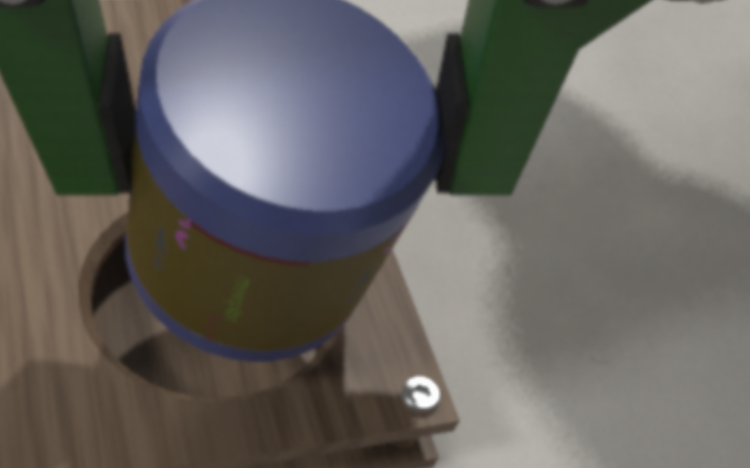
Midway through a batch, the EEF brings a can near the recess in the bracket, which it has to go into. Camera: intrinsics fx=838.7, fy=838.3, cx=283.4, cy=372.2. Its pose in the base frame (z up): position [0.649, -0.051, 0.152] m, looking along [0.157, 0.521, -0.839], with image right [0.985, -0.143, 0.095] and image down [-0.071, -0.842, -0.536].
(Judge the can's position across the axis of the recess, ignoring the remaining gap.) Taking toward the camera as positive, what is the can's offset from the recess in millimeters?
2 mm

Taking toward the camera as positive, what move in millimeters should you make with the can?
-2 mm

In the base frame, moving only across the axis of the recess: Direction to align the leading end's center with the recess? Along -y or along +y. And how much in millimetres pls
+y, 3 mm

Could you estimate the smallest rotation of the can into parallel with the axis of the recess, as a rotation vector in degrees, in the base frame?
[-9, -6, 0]

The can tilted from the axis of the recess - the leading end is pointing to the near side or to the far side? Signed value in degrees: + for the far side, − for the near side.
8

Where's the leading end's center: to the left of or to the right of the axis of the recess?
Right

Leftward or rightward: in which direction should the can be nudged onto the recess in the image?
Leftward

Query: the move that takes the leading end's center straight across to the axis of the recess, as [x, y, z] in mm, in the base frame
[-4.8, 3.1, 0.0]

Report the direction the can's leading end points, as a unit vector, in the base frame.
[-0.10, 0.15, -0.98]

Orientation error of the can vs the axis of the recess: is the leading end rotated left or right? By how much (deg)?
Left, 7°

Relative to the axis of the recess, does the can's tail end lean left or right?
Right
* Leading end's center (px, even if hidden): [246, 258]
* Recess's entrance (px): [214, 287]
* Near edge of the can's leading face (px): [239, 354]
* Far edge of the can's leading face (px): [252, 172]
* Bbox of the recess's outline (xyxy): [89, 197, 334, 391]
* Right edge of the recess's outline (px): [335, 295]
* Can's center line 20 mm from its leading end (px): [269, 187]
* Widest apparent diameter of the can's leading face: 215 px
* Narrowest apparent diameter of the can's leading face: 179 px
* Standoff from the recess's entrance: 11 mm
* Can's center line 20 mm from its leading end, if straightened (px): [253, 171]
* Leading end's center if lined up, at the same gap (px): [216, 246]
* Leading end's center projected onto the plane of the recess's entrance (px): [242, 299]
